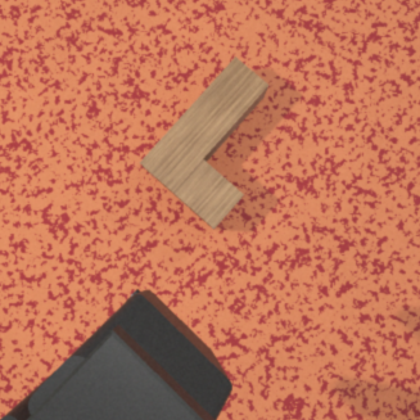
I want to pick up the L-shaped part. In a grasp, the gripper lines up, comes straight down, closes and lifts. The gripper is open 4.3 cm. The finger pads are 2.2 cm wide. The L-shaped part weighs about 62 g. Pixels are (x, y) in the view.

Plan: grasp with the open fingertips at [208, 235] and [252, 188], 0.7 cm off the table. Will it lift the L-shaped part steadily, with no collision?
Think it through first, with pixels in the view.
Way in: clear.
The fingers overlap it by 2.2 cm from their tips.
Width at the pads: 2.8 cm
Once gripped, the pads press on it head-on.
Weight: about 62 g
Center of mass: [205, 146], 4.4 cm horizontally from the middle of where it's gripped
The pads can hold that.
Answer: Yes
